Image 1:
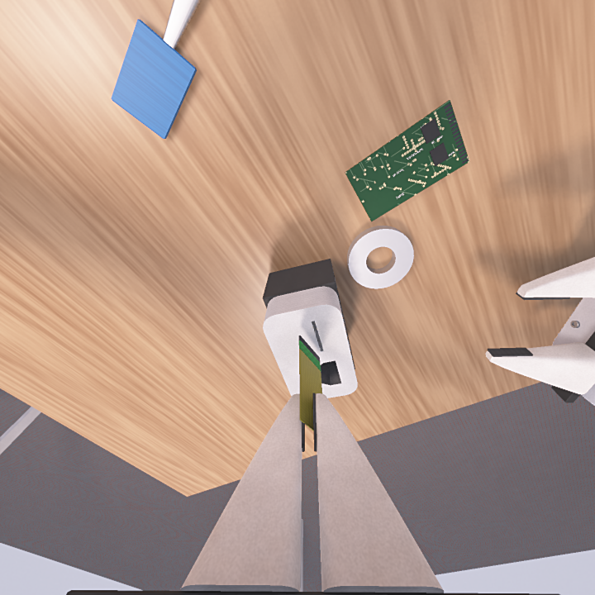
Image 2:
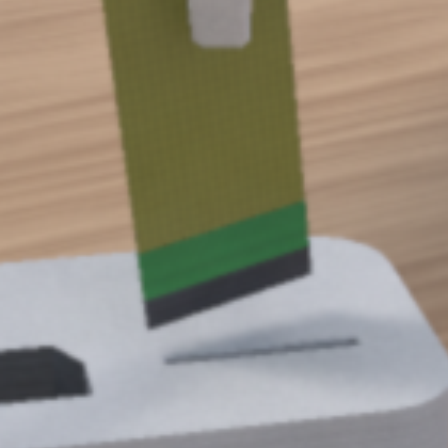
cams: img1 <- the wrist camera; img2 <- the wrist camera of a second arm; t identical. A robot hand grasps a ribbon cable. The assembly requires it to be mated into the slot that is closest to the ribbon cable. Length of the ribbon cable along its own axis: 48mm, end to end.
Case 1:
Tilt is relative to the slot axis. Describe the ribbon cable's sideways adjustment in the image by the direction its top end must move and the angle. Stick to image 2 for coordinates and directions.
Right, 6°
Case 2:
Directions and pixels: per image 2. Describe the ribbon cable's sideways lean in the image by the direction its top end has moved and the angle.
Left, 6°
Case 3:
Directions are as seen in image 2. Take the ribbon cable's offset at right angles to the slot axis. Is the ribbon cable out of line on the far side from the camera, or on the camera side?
On the far side from the camera, 4.9 mm.
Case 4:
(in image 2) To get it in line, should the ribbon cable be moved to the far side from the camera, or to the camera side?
To the camera side, 4.9 mm.
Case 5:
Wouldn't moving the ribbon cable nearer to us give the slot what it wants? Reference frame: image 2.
Yes
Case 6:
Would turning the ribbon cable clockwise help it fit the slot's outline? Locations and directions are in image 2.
Yes.
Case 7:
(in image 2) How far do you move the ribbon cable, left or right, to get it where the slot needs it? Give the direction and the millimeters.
3.7 mm right
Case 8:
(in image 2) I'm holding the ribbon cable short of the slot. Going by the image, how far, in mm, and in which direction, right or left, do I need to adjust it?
3.7 mm, right
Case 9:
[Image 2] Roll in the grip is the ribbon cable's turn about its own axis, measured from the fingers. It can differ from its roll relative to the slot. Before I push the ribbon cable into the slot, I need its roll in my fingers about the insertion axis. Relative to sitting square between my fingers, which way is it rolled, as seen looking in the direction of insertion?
Counterclockwise
